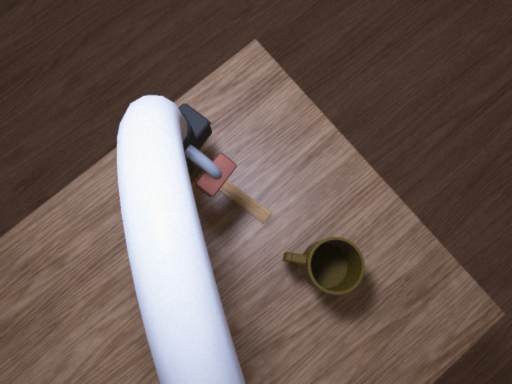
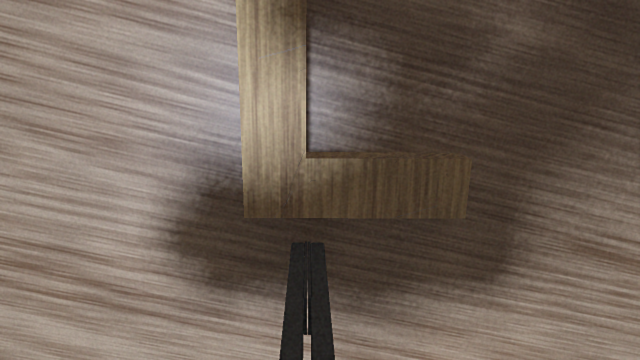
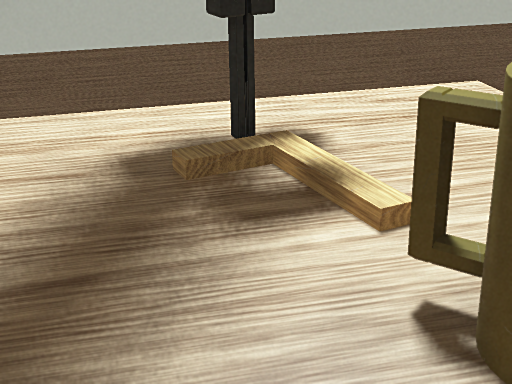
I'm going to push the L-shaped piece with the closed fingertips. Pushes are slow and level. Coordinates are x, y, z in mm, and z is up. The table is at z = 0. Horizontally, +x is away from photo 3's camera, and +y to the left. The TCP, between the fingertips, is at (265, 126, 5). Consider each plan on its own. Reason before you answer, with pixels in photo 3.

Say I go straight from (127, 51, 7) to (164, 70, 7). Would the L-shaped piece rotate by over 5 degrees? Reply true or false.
Center of mass: (293, 168)
Path: (413, 232) to (357, 199)
Looking along the push, its line passes 4 mm right of the center of mass.
That leaves almost no lever to turn it.
Answer: false

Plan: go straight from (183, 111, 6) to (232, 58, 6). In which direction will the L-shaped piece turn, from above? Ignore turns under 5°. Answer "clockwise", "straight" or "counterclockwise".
Center of mass: (293, 168)
Path: (269, 186) to (364, 152)
Looking along the push, its line passes 11 mm right of the center of mass.
Pushing on the right turns it counterclockwise.
Answer: counterclockwise
